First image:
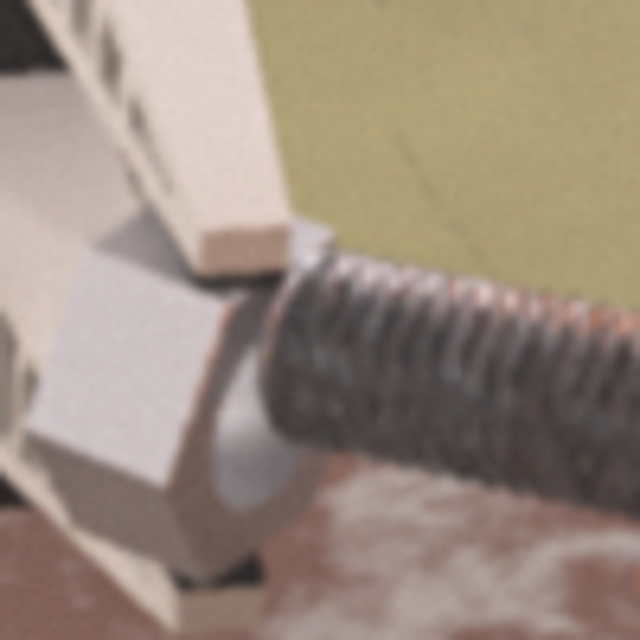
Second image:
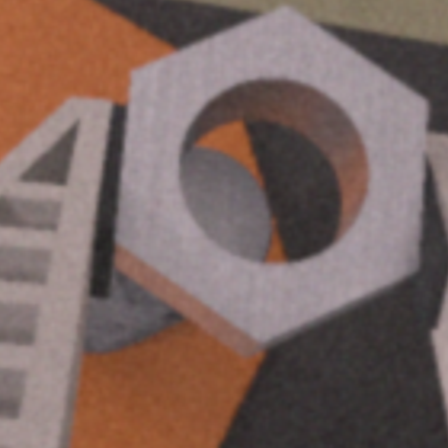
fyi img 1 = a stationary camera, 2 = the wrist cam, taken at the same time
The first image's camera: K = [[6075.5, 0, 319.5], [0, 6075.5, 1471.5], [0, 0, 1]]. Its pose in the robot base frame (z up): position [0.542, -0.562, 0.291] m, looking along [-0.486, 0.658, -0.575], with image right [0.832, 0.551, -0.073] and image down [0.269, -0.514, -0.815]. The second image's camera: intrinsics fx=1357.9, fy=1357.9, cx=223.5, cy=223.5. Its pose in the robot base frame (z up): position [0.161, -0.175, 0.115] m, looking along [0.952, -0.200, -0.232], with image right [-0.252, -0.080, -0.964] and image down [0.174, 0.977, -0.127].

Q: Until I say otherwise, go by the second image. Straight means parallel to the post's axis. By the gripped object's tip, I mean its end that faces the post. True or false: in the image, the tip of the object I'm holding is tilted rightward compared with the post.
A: True
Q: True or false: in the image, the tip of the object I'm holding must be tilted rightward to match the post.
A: False
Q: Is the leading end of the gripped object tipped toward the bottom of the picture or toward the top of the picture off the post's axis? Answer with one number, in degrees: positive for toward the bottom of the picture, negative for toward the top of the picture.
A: 0.6
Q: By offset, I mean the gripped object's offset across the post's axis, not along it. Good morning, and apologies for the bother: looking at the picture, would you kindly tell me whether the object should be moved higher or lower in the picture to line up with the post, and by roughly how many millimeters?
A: Lower, by 2 mm
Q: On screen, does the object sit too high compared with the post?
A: Yes
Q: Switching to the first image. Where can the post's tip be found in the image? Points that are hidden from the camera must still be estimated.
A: (306, 345)
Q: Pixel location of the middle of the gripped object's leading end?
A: (272, 410)
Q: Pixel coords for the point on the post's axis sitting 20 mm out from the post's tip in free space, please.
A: (100, 301)
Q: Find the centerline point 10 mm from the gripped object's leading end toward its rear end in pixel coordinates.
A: (168, 368)
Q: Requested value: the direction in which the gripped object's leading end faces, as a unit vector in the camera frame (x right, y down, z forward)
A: [0.83, 0.41, -0.38]
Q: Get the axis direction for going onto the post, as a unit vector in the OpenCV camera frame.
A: [0.83, 0.27, -0.49]
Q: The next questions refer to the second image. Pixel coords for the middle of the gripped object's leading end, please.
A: (257, 202)
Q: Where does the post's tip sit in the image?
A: (196, 223)
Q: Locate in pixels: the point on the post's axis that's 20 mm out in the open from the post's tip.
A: (254, 180)
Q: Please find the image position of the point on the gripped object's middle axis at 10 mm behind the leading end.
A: (269, 179)
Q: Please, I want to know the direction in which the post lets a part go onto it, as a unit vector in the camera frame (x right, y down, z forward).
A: [-0.25, 0.17, 0.95]
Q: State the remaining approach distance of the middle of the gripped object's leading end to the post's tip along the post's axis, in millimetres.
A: 2 mm
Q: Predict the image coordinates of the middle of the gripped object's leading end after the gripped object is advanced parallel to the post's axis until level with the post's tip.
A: (250, 207)
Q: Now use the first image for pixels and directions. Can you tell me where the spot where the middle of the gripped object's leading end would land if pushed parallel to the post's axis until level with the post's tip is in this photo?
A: (296, 416)
